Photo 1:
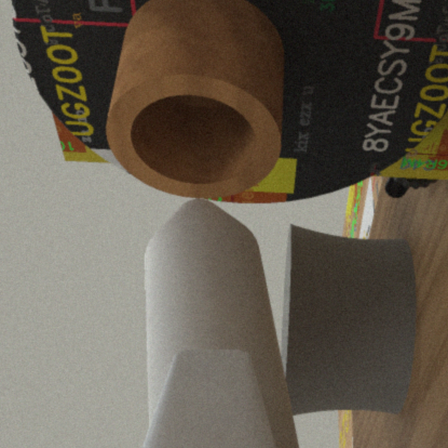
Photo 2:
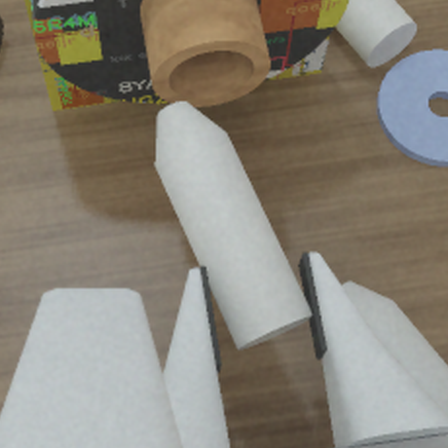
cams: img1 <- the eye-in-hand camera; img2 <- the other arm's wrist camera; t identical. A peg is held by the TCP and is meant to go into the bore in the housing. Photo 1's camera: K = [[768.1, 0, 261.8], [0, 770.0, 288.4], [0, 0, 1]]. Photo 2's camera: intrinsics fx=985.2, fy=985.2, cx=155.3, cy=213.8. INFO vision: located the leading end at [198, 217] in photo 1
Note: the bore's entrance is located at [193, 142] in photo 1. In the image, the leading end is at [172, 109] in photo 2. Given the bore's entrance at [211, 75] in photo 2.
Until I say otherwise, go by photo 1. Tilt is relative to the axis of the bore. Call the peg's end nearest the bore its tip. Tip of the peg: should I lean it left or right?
Right.
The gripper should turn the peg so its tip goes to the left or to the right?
So the tip goes to the right.
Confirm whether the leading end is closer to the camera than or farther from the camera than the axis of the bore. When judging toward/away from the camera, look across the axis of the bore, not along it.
farther
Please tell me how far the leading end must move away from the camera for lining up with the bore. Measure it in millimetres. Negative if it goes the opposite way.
-11.7
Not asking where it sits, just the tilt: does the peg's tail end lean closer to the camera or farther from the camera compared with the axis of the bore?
closer
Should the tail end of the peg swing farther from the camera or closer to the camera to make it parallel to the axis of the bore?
farther
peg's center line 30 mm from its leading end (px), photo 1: [210, 326]
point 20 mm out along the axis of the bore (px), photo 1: [183, 227]
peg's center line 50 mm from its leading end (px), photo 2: [250, 277]
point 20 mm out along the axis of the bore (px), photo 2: [223, 139]
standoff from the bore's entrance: 8.3 mm
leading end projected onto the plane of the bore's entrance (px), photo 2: [167, 83]
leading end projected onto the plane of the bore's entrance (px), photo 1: [201, 184]
